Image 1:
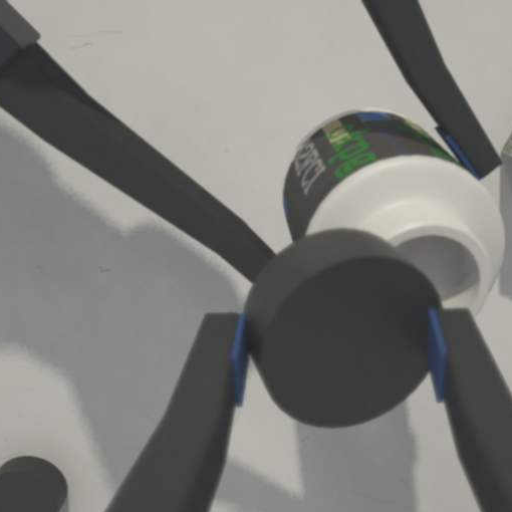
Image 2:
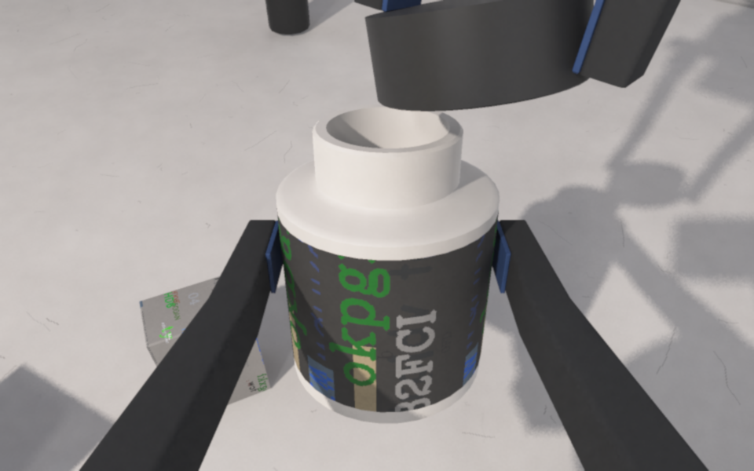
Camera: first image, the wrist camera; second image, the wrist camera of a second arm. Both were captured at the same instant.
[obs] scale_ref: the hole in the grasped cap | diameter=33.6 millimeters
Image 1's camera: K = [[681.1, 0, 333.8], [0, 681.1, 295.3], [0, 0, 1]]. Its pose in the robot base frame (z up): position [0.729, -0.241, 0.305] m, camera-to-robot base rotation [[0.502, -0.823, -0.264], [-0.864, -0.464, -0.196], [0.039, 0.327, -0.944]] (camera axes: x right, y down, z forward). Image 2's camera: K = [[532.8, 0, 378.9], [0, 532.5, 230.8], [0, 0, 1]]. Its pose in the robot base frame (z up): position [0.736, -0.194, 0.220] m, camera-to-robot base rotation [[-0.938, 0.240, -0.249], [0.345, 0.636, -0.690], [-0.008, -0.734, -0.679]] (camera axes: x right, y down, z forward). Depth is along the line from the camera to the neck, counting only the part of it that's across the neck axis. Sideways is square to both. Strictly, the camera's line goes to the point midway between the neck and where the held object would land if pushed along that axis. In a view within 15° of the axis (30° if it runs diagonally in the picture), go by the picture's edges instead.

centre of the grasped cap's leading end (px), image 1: (330, 312)
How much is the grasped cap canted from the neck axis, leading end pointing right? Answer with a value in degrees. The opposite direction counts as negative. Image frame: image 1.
-10
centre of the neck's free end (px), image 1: (423, 289)
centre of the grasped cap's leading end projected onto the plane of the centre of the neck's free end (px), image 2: (474, 157)
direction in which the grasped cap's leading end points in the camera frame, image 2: [0.15, 0.90, 0.41]
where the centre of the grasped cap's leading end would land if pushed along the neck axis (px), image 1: (320, 281)
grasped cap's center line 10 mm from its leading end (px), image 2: (476, 24)
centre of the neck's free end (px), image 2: (387, 125)
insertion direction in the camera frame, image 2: [0.00, 0.86, 0.51]
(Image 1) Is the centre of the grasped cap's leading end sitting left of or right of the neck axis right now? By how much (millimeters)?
20 mm left
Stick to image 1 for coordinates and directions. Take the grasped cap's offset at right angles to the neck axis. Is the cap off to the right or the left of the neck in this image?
The left
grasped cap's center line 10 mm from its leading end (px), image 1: (348, 336)
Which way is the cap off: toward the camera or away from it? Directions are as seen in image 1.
Toward the camera, 14 mm.
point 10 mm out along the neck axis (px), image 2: (388, 79)
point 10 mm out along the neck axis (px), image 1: (437, 310)
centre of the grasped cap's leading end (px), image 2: (480, 84)
